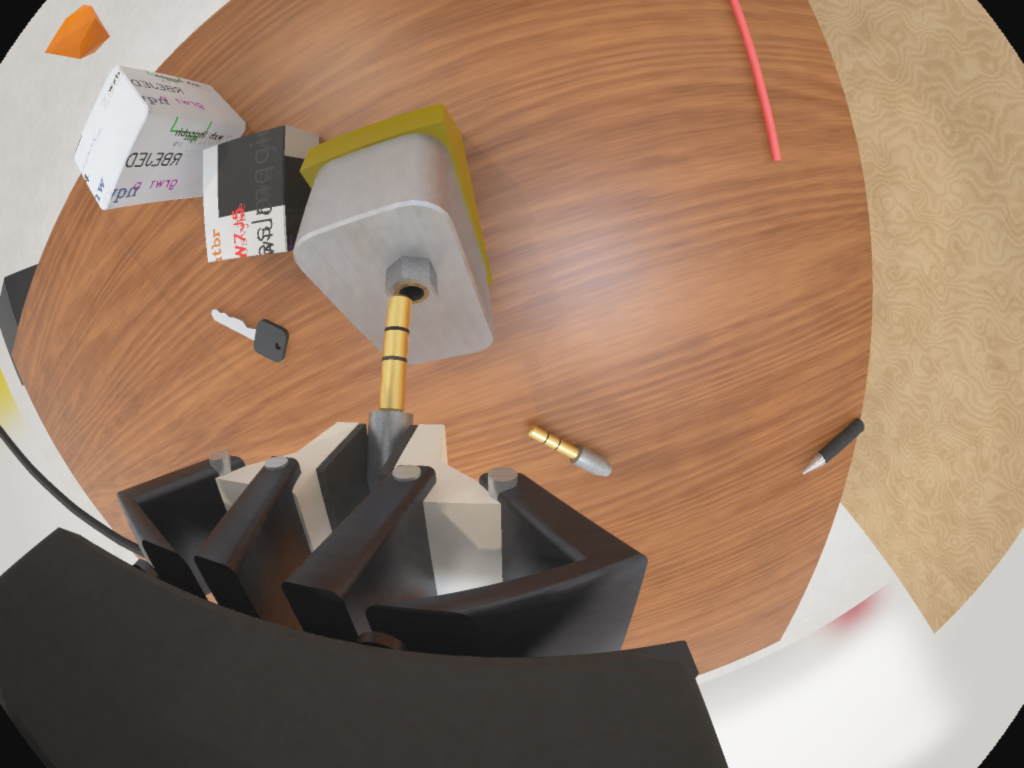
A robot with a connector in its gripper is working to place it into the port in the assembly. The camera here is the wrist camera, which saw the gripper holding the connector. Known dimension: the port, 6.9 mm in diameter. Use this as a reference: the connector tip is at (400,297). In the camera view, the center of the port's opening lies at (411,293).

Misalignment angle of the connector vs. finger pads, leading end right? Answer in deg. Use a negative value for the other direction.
0

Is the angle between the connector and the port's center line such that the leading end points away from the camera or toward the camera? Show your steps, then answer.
If it were straight, the connector would be seen about 54° from end-on
It's seen about 66° from end-on
Its back end leans 66 - 54 = 12° away from the camera, so its leading end points toward the camera
Answer: toward

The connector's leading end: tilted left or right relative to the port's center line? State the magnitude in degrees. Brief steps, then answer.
Leading end at (400,297)
30 mm back along its center line: (391,413)
If it were straight, that would be at (401,407)
The difference has a component of 11.1 px left
At about 4.25 px/mm, that's 11.1 / 4.25 = 2.6 mm
Its back end leans asin(2.6 / 30) = 5° that way, so its leading end points right
Answer: 5° right

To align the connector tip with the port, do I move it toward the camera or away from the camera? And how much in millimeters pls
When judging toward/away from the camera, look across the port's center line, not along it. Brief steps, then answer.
Leading end at (400,297), port at (411,293)
Gap along the axis ≈ 1.8 mm
Pushed straight in, it lands at (400,292)
Its miss has a component of 1.5 px toward the camera
Scale that way ≈ 2.26 px/mm
Offset = 1.5 / 2.26 = 0.7 mm
Answer: 0.7 mm away

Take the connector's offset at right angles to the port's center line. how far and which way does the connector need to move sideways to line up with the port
2.9 mm right

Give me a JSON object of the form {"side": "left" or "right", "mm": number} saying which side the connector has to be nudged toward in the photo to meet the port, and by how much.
{"side": "right", "mm": 2.9}

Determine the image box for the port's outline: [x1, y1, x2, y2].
[398, 285, 424, 301]

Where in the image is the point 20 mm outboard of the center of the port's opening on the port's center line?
(412,361)
